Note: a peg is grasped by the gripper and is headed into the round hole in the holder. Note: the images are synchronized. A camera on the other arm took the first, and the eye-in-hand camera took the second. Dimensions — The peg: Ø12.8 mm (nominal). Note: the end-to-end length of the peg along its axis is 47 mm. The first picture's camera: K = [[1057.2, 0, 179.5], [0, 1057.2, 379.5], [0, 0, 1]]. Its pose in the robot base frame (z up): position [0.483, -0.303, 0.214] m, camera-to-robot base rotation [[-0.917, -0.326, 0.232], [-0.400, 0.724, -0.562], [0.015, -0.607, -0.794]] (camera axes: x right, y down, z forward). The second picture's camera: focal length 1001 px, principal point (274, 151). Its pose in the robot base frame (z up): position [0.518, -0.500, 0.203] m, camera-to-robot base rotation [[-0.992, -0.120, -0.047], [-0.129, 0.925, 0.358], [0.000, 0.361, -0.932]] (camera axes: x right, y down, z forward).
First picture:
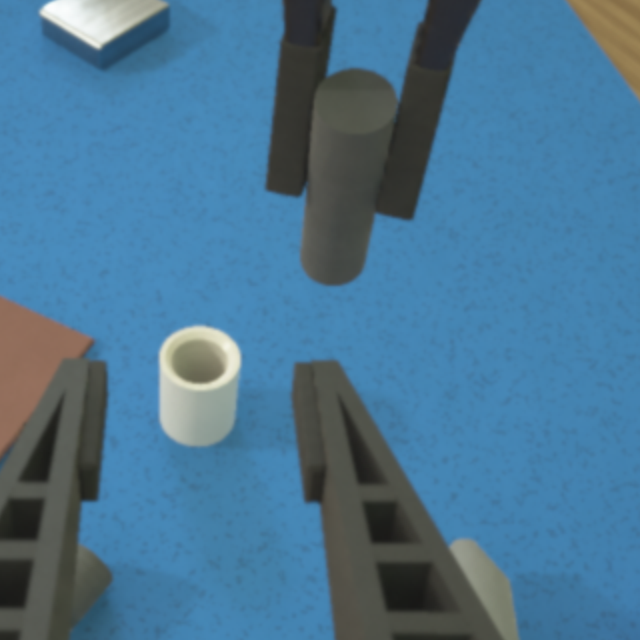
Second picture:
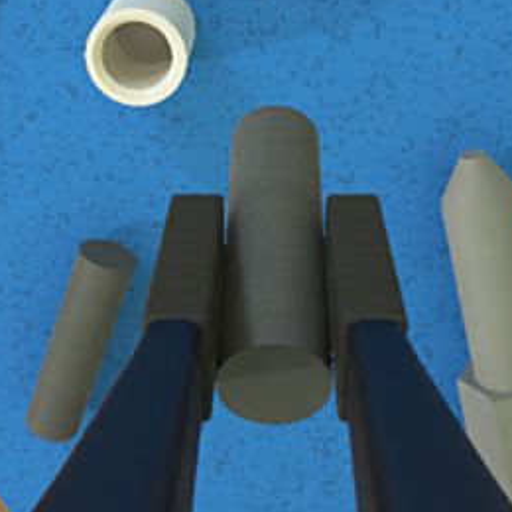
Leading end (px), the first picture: (332, 257)
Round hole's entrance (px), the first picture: (200, 357)
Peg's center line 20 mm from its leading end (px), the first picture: (341, 199)
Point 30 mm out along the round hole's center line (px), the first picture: (204, 267)
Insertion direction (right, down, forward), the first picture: [-0.02, 0.61, 0.79]
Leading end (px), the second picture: (275, 141)
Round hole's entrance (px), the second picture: (136, 57)
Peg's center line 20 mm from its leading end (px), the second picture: (275, 227)
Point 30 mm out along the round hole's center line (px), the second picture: (111, 110)
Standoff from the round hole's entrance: 42 mm
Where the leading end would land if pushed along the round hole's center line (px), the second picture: (275, 62)
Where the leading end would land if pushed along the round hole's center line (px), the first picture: (308, 386)
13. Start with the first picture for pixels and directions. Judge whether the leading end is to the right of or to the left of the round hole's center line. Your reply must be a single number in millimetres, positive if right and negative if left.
25
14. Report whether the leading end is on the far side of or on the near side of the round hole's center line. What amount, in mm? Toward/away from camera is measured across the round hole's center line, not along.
Near side, 5 mm
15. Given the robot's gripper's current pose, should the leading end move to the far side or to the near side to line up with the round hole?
Far side
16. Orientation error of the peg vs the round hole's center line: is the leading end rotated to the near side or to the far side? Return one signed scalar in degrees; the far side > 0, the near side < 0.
13
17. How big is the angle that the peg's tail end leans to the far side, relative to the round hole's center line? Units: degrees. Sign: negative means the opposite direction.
-13
